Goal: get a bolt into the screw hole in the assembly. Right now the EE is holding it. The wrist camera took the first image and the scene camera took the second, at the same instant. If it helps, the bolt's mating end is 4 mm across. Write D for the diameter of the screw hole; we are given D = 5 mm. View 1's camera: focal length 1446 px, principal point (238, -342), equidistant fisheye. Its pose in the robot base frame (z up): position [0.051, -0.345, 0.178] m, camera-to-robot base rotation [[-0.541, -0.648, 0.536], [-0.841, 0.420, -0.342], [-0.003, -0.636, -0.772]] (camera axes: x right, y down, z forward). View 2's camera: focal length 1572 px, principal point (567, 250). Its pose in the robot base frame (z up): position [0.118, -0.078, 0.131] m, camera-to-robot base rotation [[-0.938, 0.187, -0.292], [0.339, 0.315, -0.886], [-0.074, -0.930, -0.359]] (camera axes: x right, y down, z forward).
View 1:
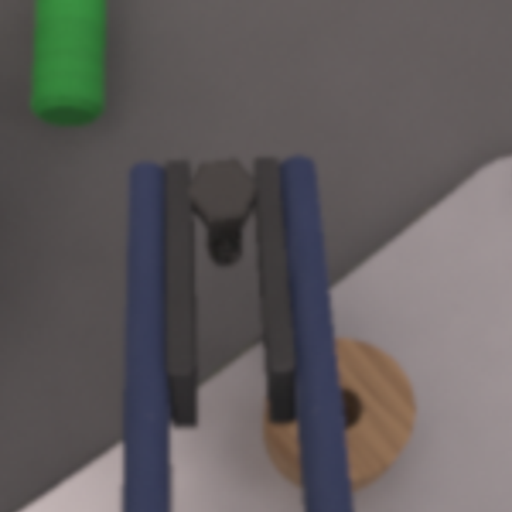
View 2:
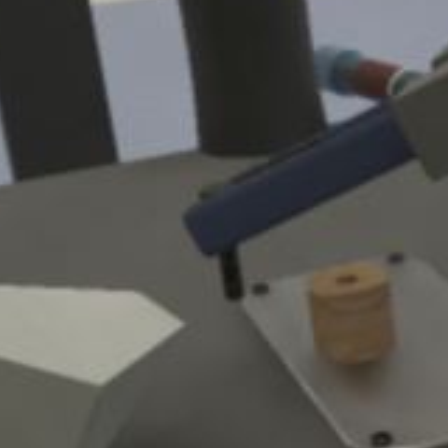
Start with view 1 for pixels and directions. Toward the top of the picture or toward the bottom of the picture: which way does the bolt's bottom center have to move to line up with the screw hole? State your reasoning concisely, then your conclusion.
Bottom at (225, 251), screw hole at (340, 409)
Gap along the axis ≈ 1.1 mm
Pushed straight in, it lands at (225, 253)
Its miss has a component of 156.8 px toward the top of the picture
Scale that way ≈ 8.5 px/mm
Offset = 156.8 / 8.5 = 18.4 mm
So: down
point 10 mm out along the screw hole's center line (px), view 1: (346, 393)
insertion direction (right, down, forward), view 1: [0.00, 0.64, 0.77]
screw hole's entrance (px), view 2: (347, 279)
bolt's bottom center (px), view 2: (235, 297)
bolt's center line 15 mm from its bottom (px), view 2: (223, 225)
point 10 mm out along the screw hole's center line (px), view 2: (341, 232)
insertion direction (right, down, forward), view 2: [0.07, 0.93, 0.36]
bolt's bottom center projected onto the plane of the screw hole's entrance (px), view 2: (236, 302)

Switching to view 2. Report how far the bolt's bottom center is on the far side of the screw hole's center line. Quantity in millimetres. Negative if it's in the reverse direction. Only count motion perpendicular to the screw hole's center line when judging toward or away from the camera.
-3.5

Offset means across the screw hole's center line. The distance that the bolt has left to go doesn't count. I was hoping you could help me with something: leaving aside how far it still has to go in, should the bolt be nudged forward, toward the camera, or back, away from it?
back

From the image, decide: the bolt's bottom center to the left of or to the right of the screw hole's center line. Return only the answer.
left

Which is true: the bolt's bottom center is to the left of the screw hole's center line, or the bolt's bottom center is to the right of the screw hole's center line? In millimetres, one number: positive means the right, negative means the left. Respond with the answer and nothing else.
-22.0

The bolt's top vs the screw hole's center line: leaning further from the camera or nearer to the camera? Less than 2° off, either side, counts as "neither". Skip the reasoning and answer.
neither
